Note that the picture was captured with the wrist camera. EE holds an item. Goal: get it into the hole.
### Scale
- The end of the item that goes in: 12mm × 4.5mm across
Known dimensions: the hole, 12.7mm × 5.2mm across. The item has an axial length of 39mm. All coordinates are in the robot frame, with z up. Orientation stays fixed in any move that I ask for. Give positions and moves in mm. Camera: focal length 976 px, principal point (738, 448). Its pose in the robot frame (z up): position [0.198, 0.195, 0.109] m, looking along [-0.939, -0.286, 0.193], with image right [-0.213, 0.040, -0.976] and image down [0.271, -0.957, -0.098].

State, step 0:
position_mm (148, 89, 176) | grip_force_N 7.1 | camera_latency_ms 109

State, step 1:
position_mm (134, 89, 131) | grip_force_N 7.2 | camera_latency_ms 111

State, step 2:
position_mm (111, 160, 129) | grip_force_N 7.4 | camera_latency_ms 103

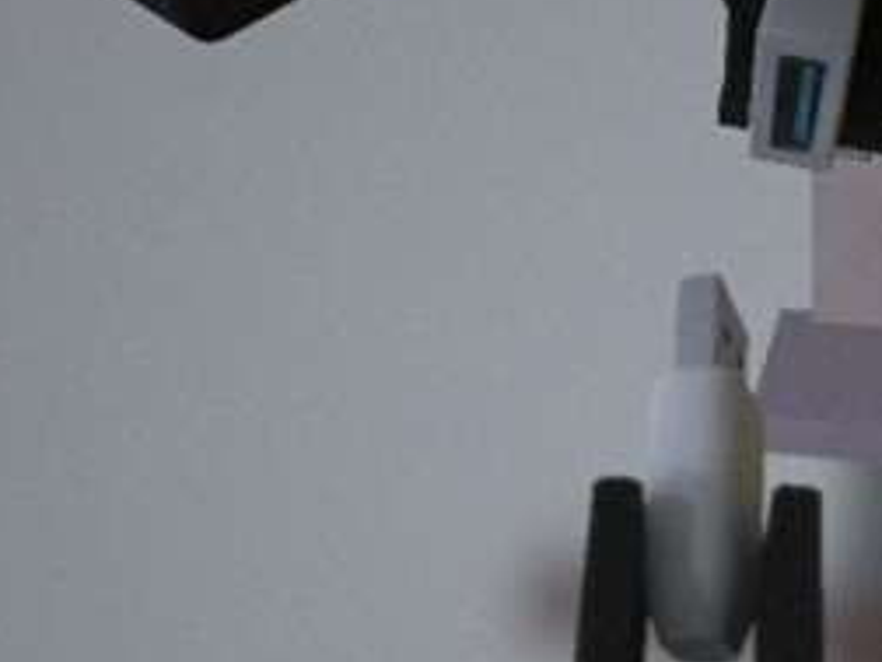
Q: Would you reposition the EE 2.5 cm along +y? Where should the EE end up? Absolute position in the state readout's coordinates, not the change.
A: (111, 185, 129)
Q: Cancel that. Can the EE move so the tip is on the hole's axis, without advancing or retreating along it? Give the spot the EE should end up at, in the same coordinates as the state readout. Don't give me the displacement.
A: (117, 167, 123)
